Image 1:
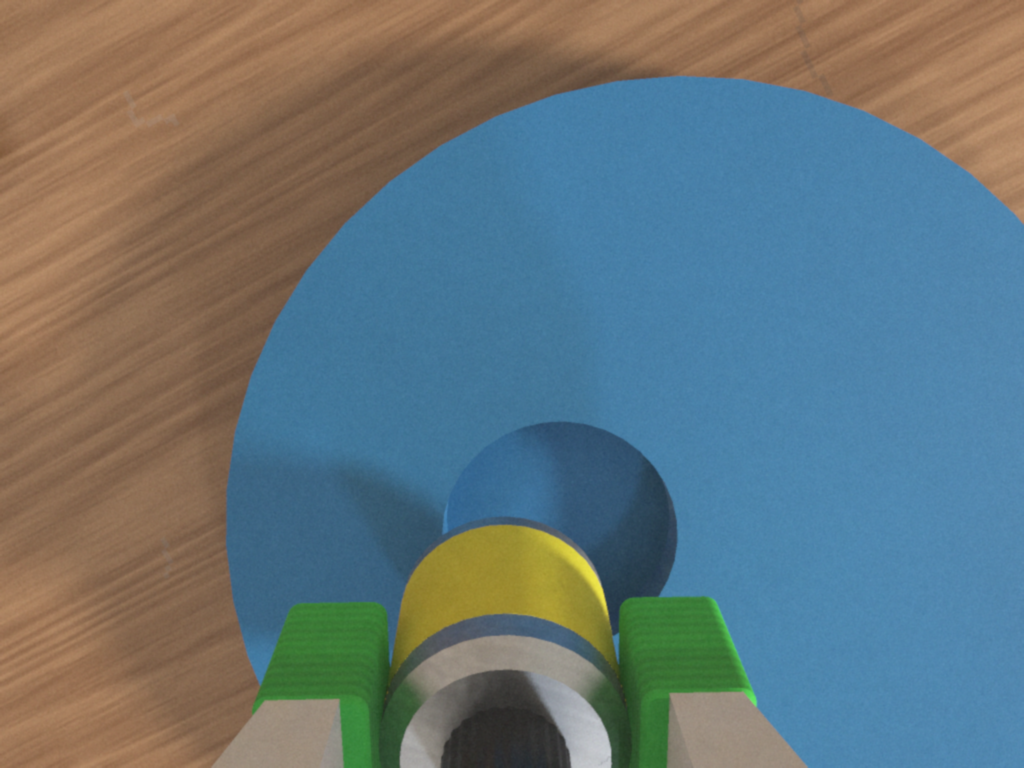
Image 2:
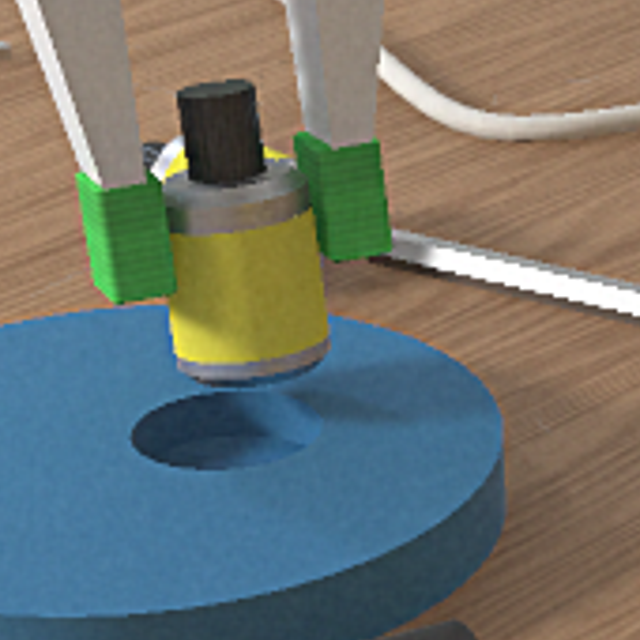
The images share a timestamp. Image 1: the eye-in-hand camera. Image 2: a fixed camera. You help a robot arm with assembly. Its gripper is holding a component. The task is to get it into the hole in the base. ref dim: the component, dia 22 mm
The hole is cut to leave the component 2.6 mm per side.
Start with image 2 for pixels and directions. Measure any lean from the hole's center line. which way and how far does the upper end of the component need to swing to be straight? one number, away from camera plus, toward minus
-7°
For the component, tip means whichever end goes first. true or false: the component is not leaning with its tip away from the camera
true
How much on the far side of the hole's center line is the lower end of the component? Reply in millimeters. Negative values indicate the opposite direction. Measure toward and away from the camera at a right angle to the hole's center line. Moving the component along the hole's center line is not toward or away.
6.7
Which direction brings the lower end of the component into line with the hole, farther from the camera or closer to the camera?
Closer
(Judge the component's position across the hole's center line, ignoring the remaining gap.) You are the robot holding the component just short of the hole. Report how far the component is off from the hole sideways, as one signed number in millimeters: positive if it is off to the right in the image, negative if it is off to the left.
+5.0 mm
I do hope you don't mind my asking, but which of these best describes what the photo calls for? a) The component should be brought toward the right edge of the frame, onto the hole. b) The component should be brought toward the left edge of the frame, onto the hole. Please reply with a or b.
b
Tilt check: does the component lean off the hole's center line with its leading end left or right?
Right
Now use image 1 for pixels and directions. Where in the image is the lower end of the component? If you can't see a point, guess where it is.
[503, 600]
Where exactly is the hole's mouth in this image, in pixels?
[559, 536]
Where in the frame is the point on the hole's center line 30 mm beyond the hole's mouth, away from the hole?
[570, 640]
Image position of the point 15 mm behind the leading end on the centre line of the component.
[504, 675]
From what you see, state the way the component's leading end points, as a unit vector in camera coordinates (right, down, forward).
[-0.02, -0.29, 0.96]
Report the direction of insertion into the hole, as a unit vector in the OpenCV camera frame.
[0.01, -0.16, 0.99]
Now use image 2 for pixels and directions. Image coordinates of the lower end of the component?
[256, 368]
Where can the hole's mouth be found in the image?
[226, 429]
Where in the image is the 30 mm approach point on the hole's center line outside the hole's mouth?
[208, 229]
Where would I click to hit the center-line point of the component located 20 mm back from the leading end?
[236, 232]
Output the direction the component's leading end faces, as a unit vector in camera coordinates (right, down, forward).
[0.10, 0.92, 0.39]
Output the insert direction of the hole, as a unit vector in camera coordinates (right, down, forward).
[0.02, 0.87, 0.50]
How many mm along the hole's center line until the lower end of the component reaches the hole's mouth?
6.0 mm
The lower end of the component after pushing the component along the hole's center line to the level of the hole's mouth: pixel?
[259, 407]
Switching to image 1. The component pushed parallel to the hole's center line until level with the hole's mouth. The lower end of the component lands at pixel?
[504, 581]
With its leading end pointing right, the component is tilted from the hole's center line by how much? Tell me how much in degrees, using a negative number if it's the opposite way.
-1
